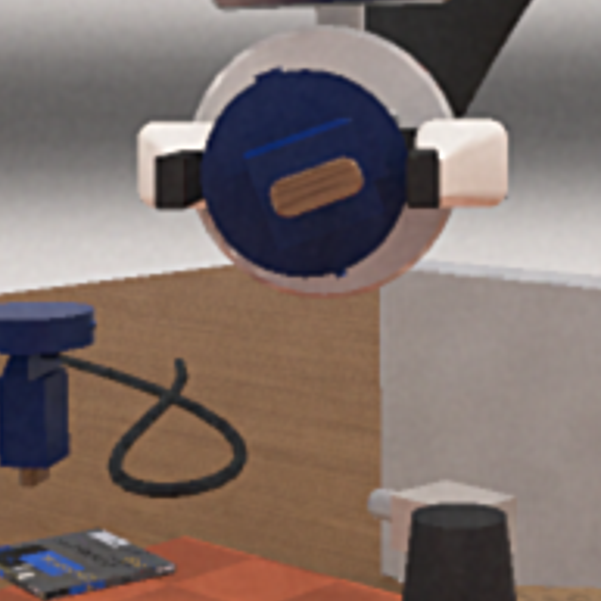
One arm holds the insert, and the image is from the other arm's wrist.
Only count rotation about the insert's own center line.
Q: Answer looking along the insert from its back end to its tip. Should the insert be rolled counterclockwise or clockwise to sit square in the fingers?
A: counterclockwise

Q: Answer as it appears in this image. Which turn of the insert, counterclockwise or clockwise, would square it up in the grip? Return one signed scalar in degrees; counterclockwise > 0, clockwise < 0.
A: -19.3

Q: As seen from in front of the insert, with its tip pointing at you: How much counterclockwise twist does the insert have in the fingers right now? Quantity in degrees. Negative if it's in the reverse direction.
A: 19.3

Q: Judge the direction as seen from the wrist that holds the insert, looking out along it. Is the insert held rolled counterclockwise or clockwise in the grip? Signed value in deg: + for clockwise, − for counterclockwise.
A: 19.3
